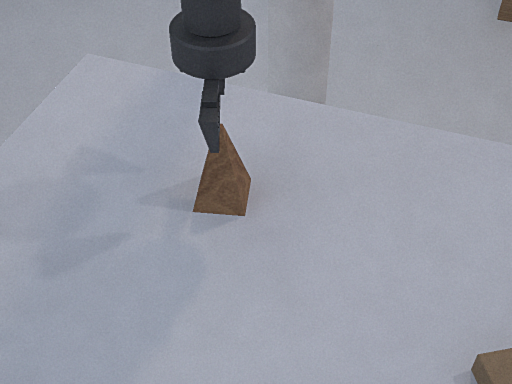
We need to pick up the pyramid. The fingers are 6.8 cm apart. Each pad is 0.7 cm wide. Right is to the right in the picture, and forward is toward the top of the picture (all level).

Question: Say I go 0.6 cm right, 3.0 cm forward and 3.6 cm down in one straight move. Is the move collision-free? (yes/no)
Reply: no
